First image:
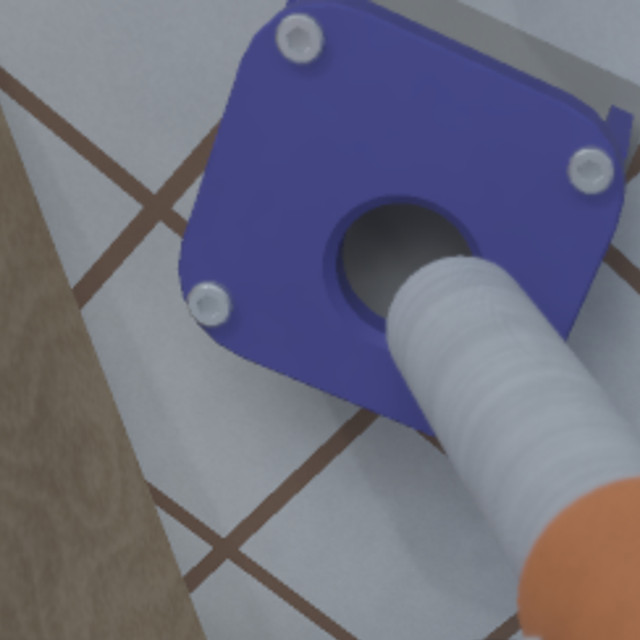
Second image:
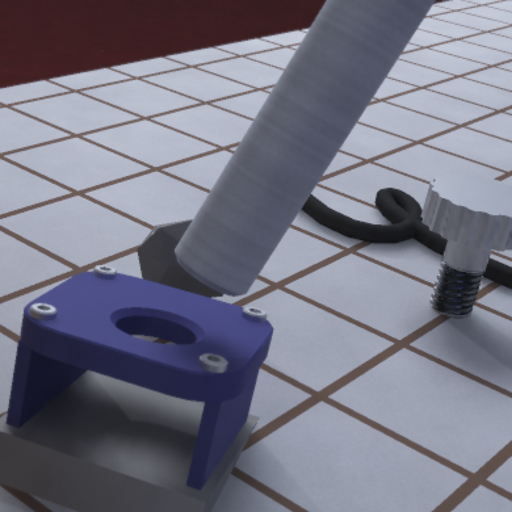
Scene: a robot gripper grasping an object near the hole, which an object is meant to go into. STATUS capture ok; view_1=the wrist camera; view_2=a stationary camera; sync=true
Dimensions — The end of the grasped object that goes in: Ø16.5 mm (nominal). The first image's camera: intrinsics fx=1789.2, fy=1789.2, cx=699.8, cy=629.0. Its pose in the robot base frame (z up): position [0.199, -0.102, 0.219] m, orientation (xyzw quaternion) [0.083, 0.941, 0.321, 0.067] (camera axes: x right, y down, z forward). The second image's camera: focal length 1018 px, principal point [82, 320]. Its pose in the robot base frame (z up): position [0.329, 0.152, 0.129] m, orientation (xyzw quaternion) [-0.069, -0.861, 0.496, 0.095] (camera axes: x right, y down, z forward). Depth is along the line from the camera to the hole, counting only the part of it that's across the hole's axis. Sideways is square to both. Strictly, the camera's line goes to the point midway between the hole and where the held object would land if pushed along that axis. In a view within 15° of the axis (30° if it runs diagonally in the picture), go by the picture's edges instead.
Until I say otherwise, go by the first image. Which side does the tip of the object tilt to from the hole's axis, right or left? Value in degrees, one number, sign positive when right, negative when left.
-18
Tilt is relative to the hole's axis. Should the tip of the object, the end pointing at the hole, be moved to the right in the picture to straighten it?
Yes
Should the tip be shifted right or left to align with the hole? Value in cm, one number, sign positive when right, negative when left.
-0.75
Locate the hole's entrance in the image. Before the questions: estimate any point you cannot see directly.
[404, 275]
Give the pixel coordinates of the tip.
[456, 323]
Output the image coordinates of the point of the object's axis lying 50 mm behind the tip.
[580, 506]
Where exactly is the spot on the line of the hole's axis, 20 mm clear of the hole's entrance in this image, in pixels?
[377, 334]
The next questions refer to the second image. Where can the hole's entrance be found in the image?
[157, 325]
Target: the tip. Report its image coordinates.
[207, 276]
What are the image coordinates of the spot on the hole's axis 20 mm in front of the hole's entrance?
[176, 230]
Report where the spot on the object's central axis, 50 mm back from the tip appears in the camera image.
[350, 47]
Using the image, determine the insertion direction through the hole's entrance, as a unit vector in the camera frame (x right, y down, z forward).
[-0.16, 0.92, 0.35]
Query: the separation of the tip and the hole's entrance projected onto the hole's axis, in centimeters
1.21 cm
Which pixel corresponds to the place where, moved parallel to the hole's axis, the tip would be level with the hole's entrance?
[194, 333]
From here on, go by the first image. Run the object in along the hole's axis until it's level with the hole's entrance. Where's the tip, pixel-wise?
[468, 288]
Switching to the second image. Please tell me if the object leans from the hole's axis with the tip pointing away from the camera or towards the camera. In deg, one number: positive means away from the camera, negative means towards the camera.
-4
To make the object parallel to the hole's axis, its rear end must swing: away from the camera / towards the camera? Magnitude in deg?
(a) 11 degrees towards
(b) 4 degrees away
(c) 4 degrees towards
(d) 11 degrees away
c
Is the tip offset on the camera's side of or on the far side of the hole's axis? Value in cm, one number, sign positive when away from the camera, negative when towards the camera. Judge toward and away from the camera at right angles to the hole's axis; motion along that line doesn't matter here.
-0.01
